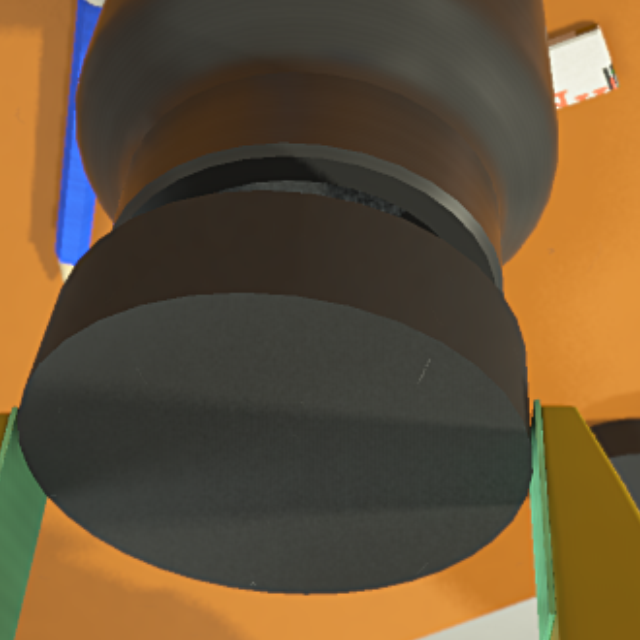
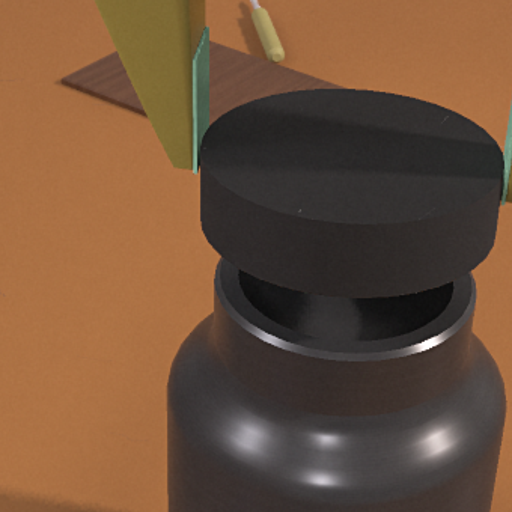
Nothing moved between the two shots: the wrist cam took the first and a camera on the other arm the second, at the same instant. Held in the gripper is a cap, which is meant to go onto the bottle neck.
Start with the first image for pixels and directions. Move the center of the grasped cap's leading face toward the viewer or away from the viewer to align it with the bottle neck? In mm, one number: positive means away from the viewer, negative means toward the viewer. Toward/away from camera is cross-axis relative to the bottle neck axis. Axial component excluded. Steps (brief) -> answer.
The first image: leading end at (294, 370), bottle neck at (306, 303)
The second image: leading end at (348, 220), bottle neck at (346, 276)
Let g be the gap along the axis, d the offset away from the first image's camera, and s the offset to the right in the first image
s ≈ -0.7 mm
In the first image it looks 8.0 mm out along the axis: 0.75 g + 0.66 d = 8.0
In the second image it looks 10.3 mm out along the axis: 0.83 g - 0.55 d - 0.13 s = 10.3
Solving: g = 11.6 mm, d = -1.1 mm
Answer: 1.1

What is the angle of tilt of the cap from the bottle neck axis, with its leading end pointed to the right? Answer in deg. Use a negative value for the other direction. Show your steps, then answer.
Leading end at (294, 370)
10 mm back along its center line: (284, 438)
If it were straight, that would be at (286, 441)
The difference has a component of 2.3 px to the left
At about 9.1 px/mm, that's 2.3 / 9.1 = 0.3 mm
Its rear end leans asin(0.3 / 10) = 2° that way, so its leading end points to the right
Answer: 2

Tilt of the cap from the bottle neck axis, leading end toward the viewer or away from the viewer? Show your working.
If it were straight, the cap would be seen about 53° from end-on
It's seen about 50° from end-on
Its rear end leans 53 - 50 = 3° toward the viewer, so its leading end points away from the viewer
Answer: Away
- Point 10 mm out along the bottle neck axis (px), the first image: (300, 366)
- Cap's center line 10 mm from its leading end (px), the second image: (351, 171)
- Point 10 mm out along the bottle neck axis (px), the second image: (349, 231)
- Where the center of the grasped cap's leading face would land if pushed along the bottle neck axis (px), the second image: (344, 272)
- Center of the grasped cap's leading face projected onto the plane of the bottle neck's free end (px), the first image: (301, 296)
